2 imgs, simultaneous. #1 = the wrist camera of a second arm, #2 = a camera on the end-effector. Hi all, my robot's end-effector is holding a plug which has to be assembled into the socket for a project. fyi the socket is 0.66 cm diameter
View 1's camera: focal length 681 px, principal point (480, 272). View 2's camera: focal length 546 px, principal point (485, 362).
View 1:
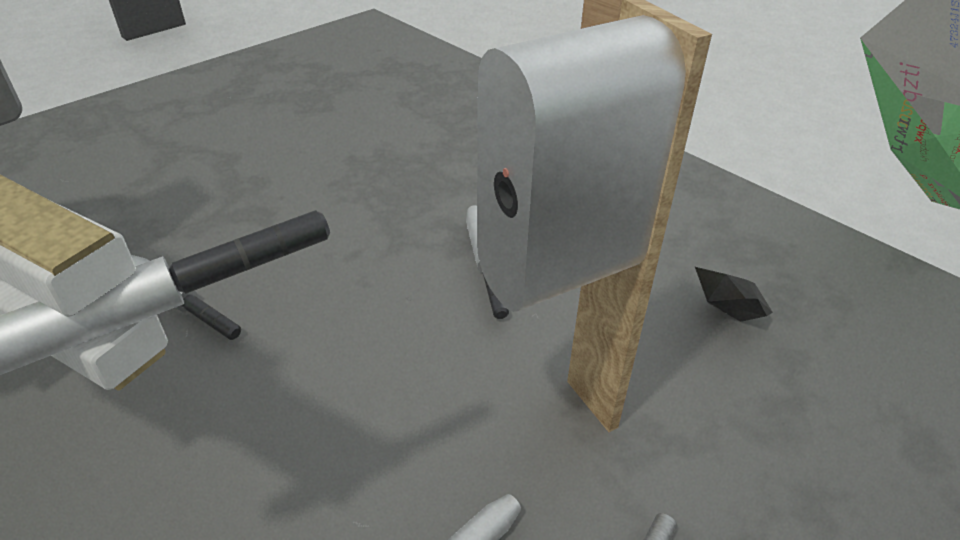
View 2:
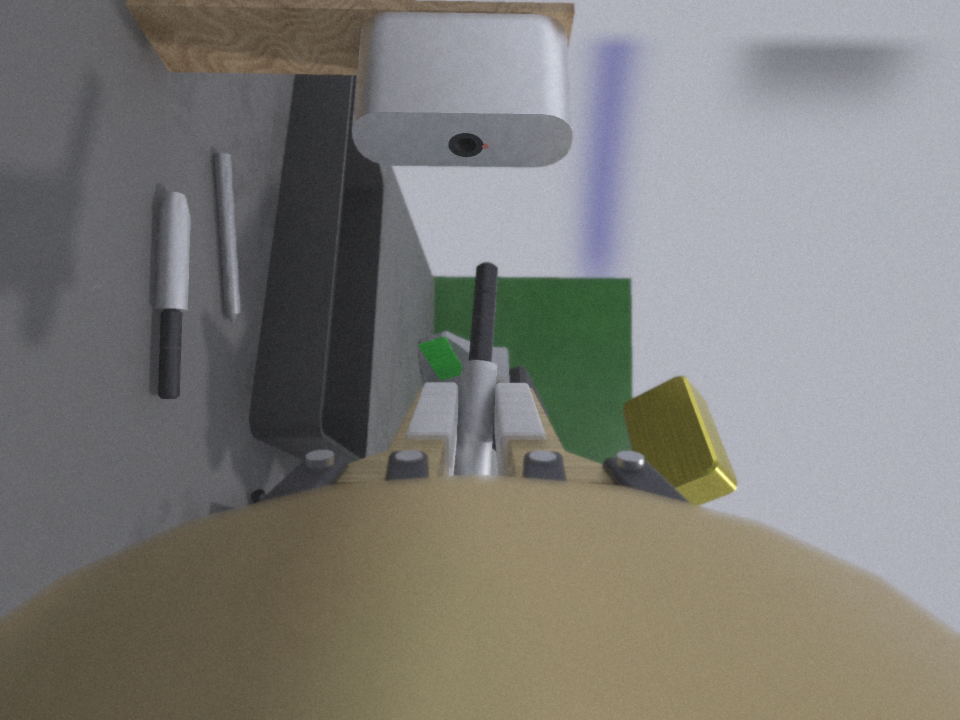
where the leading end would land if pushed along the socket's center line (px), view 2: (487, 145)
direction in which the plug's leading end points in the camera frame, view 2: [0.07, -0.96, 0.29]
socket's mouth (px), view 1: (505, 194)
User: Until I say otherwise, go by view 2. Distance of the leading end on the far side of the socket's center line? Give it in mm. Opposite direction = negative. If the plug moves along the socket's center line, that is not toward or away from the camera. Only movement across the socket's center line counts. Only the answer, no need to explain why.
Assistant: 0
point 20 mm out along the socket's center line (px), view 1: (426, 219)
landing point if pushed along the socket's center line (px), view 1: (505, 169)
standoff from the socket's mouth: 42 mm
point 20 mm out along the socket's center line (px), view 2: (465, 200)
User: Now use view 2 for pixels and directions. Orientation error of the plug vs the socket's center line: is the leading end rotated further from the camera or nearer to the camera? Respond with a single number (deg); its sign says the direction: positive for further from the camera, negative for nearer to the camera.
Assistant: -1
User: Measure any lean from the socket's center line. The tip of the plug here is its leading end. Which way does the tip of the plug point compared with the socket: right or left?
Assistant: Right
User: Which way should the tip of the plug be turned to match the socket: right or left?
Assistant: Left
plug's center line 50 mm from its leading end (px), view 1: (58, 323)
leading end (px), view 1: (325, 223)
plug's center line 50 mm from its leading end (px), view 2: (474, 438)
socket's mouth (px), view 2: (465, 145)
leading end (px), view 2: (487, 265)
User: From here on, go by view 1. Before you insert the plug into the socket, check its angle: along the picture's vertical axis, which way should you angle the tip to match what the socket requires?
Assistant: Down
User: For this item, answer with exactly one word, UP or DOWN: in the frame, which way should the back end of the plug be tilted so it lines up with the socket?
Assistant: UP
